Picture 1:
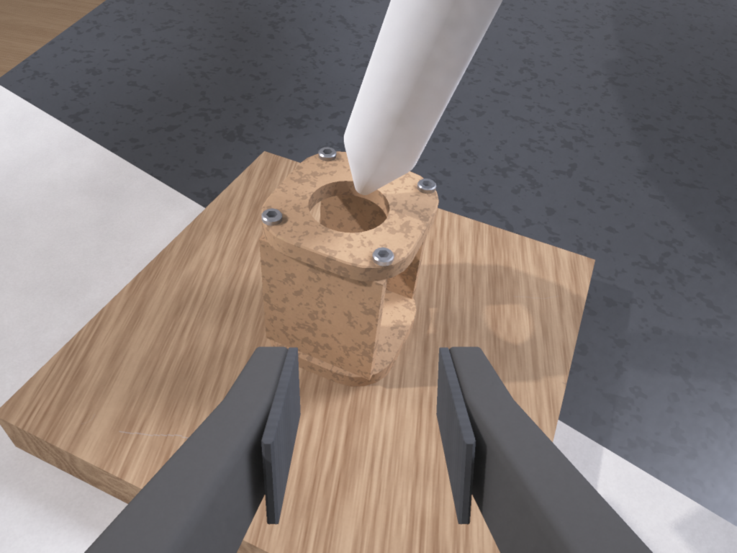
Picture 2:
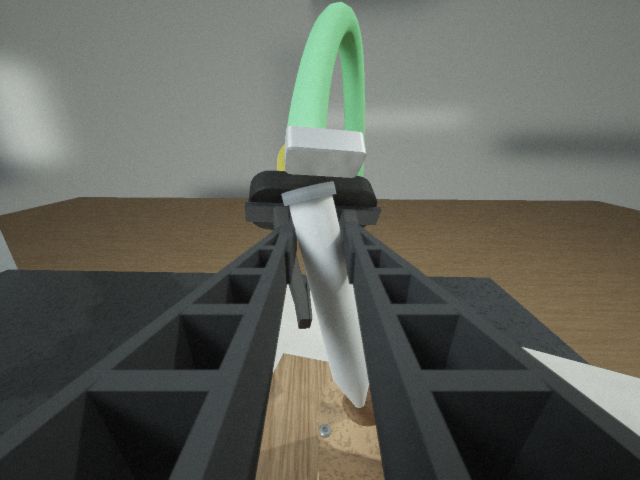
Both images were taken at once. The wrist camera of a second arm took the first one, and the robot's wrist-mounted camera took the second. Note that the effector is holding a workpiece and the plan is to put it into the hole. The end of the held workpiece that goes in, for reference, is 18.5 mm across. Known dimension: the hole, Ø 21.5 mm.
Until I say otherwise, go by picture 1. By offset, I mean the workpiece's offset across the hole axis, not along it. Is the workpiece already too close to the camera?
No
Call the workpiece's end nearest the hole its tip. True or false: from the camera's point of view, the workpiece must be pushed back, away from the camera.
False
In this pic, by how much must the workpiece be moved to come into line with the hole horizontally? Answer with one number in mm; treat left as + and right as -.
+3.3 mm
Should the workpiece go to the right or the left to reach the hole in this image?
The left
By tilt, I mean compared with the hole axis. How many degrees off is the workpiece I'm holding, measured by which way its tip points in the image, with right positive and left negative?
-12°
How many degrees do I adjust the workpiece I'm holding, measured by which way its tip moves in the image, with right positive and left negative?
12°
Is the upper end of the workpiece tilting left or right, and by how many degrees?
Right, 12 degrees
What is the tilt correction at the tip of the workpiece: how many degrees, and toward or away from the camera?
14° toward the camera
